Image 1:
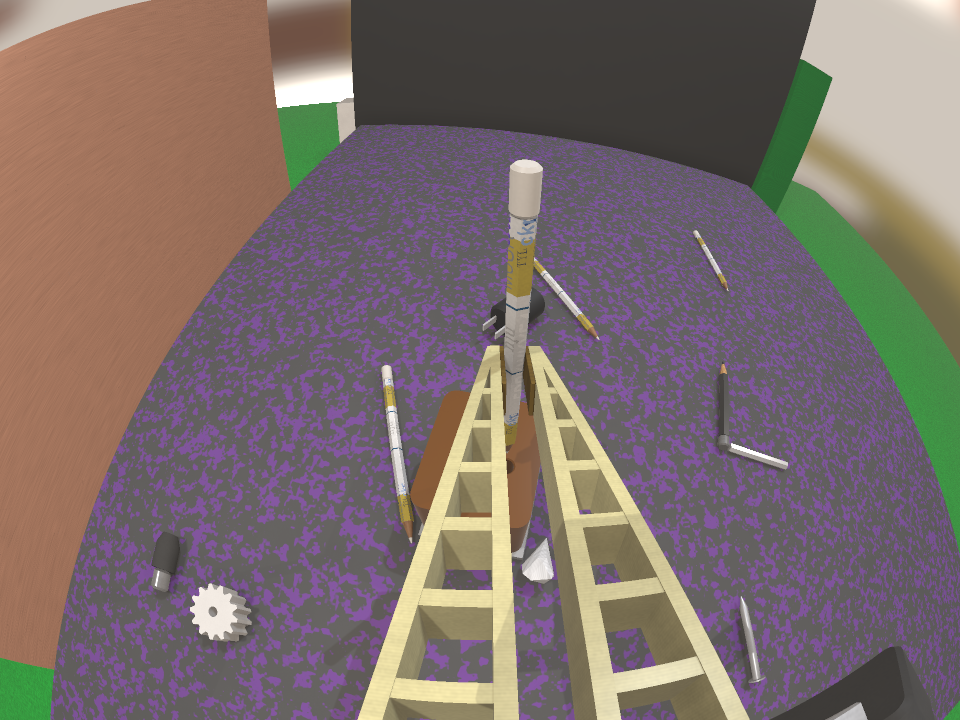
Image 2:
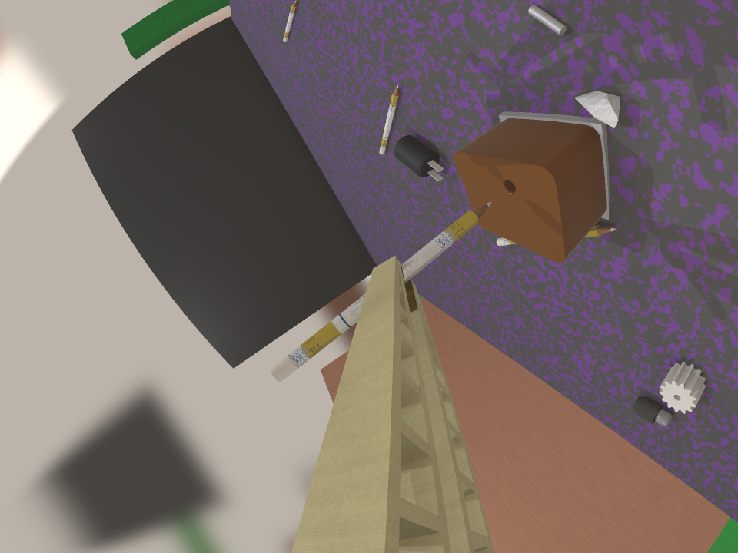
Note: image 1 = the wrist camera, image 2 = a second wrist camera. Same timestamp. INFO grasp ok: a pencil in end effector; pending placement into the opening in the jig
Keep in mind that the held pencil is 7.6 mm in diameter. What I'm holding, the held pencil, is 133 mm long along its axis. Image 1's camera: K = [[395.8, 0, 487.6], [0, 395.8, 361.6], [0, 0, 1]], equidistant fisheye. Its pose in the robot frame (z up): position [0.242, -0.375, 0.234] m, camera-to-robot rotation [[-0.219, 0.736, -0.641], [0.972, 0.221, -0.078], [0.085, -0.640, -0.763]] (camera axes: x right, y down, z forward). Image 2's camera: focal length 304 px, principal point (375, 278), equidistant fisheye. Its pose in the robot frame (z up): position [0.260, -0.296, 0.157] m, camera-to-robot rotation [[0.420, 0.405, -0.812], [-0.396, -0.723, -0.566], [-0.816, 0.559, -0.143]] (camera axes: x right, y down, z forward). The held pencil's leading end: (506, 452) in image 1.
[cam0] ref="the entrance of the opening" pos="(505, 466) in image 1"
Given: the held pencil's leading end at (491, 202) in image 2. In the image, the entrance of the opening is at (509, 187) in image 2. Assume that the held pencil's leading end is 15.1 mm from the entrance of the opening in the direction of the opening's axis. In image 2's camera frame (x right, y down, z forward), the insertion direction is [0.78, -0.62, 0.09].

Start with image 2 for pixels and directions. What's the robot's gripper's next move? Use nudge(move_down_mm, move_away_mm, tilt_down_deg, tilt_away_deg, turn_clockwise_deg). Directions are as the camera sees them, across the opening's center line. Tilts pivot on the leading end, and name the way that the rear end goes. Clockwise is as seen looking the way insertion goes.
nudge(-0.1, 0.2, 0, 0, 0)

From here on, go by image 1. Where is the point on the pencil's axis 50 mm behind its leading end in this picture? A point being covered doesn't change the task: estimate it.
(512, 387)

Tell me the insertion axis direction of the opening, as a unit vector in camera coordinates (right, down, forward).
[0.00, 0.66, 0.75]

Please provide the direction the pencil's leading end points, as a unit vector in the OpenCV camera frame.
[0.00, 0.66, 0.75]

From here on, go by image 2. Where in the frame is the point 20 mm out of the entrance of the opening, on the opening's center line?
(484, 207)

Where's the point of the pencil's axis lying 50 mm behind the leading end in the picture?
(416, 263)

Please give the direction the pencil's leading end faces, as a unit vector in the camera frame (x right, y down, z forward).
[0.78, -0.62, 0.09]

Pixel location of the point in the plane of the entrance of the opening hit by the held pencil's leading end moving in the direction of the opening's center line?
(509, 187)

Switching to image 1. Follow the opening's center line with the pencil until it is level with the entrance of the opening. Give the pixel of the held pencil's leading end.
(505, 466)

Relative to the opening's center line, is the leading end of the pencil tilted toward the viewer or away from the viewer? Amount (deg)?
0°
